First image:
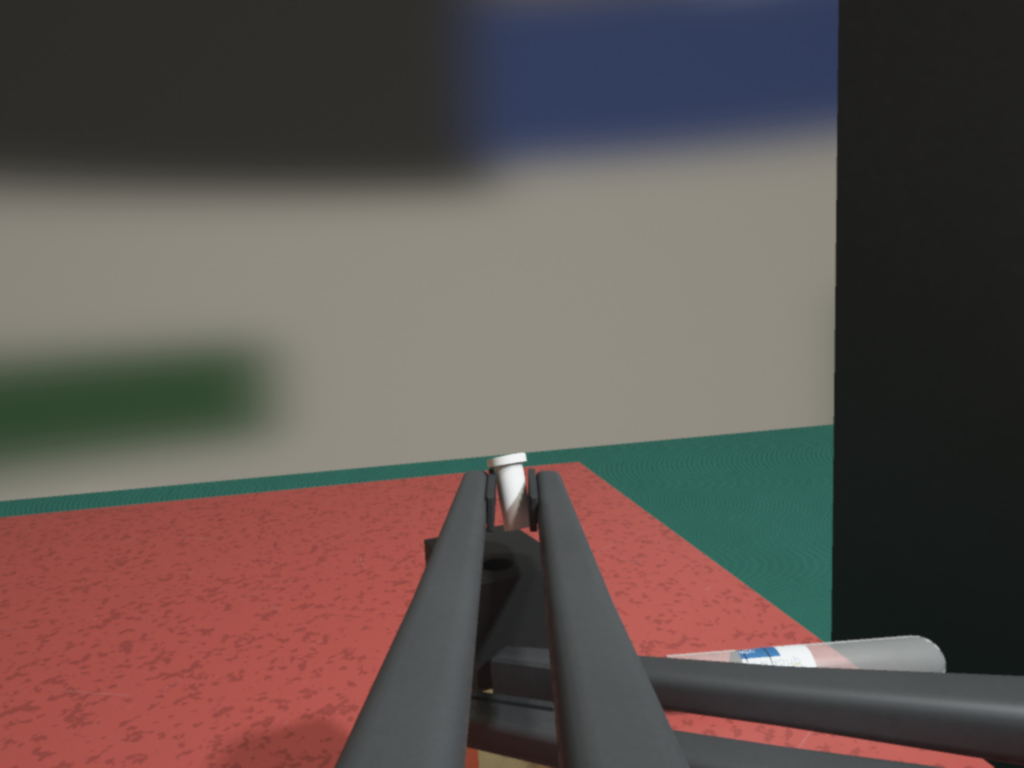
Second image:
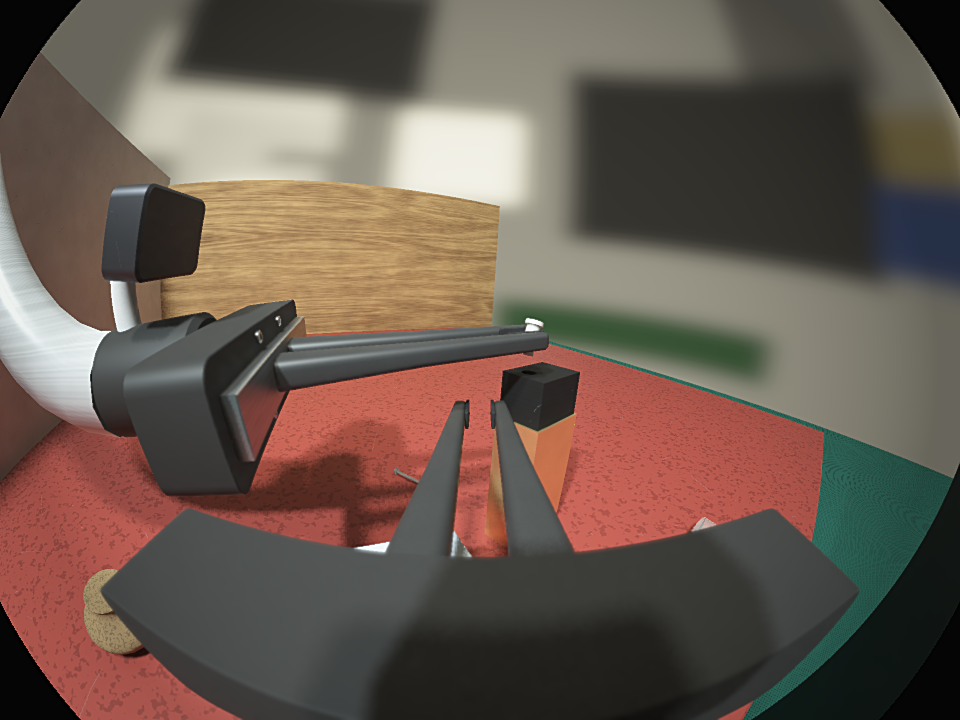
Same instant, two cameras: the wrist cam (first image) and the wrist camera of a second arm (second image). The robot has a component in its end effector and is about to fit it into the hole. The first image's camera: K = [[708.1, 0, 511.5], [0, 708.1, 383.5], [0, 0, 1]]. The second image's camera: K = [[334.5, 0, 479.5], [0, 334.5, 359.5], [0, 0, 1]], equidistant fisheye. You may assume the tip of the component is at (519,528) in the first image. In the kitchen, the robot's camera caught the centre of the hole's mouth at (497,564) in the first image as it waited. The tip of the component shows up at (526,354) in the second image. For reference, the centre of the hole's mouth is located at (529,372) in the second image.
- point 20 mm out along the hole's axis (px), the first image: (493,487)
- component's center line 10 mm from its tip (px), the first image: (511,487)
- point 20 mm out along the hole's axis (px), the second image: (532,335)
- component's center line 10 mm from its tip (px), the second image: (531,335)
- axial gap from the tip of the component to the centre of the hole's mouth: 11.3 mm
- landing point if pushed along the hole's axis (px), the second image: (523,376)
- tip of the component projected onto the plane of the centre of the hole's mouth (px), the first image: (521,573)
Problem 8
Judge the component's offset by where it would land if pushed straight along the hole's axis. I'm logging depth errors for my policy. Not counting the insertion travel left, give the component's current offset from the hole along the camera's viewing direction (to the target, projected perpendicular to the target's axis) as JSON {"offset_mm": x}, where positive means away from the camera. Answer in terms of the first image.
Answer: {"offset_mm": -6.4}
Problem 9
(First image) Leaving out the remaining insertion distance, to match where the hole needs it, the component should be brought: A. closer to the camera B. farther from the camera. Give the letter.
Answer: B
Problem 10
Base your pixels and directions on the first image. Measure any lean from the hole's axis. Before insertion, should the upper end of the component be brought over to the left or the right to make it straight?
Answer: right
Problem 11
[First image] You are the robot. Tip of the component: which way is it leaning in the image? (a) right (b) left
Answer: a
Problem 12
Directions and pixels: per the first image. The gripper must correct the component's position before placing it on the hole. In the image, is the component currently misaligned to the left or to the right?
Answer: To the right
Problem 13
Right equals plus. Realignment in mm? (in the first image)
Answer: -5.8 mm
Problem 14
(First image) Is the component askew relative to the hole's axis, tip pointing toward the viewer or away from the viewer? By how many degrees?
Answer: 16° toward
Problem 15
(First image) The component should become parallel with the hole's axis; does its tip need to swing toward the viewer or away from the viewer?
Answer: away
